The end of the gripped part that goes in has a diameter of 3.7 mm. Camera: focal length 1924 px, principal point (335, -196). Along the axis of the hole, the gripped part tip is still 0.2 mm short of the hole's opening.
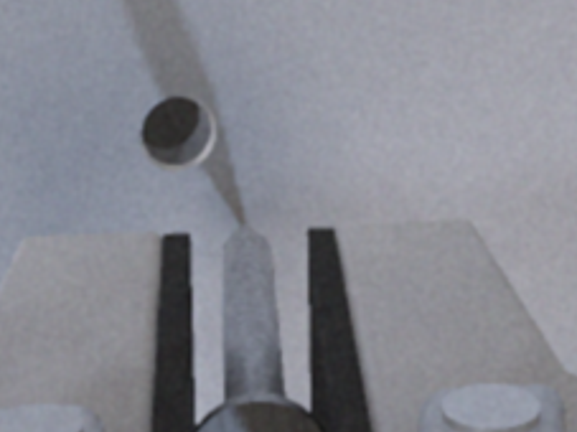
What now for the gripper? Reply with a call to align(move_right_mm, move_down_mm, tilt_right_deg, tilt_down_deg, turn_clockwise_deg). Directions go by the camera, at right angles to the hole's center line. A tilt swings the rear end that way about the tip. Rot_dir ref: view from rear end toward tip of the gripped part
align(-4.9, -7.4, 10, -3, 0)
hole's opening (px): (177, 132)
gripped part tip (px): (244, 227)
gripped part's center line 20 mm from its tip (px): (251, 341)
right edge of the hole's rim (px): (211, 130)
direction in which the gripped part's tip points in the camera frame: [-0.07, -0.14, 0.99]
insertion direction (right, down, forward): [-0.25, -0.09, 0.96]
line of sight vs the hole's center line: 18 deg
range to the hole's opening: 14.2 cm
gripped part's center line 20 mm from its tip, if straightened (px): (308, 324)
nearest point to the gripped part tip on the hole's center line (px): (177, 133)
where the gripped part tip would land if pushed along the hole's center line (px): (244, 226)
